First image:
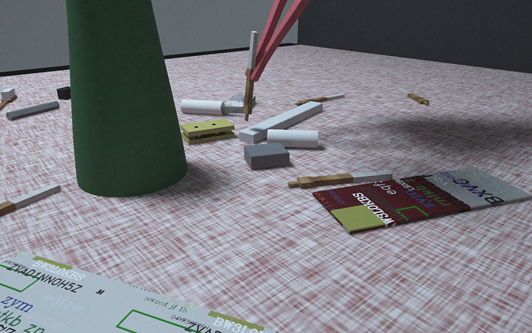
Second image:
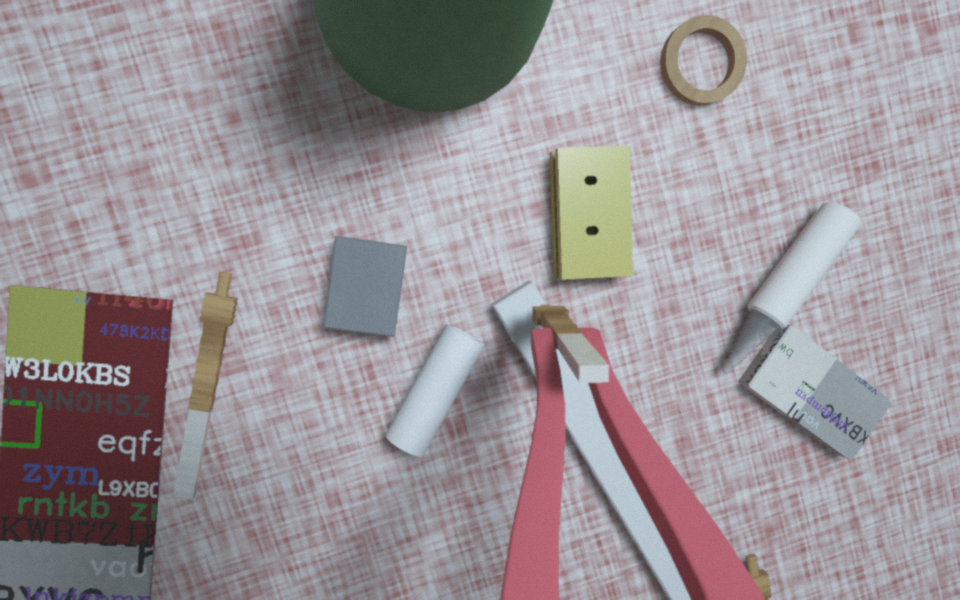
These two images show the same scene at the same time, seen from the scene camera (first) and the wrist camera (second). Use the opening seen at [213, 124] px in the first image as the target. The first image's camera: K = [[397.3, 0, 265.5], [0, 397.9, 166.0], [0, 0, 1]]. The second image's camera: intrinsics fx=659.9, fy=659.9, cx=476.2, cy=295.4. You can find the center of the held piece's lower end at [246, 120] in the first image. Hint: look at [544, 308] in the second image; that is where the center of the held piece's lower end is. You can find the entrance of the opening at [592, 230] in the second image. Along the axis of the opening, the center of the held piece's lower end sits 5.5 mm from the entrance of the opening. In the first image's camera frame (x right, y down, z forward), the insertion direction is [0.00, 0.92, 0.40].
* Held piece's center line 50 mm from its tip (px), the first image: [251, 65]
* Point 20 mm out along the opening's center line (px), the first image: [212, 103]
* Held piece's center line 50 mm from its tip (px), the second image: [571, 343]
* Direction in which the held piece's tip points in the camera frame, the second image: [-0.03, -0.16, 0.99]
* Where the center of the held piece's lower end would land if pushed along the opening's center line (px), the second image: [541, 306]
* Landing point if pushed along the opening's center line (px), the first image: [246, 126]
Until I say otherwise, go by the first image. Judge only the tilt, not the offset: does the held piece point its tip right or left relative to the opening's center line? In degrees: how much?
Left, 5.9°
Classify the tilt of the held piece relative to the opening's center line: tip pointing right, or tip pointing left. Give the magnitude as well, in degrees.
Left, 5.9°
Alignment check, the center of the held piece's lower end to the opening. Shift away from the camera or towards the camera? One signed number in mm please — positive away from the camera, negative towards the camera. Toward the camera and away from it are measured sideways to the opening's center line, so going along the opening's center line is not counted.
8
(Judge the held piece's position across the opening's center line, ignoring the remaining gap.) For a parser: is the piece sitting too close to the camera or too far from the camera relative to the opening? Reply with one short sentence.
It is too close to the camera.
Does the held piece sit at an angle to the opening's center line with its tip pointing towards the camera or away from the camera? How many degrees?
Away, 3.3°
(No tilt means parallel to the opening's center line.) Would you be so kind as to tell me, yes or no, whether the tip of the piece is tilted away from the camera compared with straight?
Yes
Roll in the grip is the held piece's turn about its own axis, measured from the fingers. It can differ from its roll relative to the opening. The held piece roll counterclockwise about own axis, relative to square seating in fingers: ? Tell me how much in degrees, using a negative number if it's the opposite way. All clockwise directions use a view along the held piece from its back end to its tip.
0.0
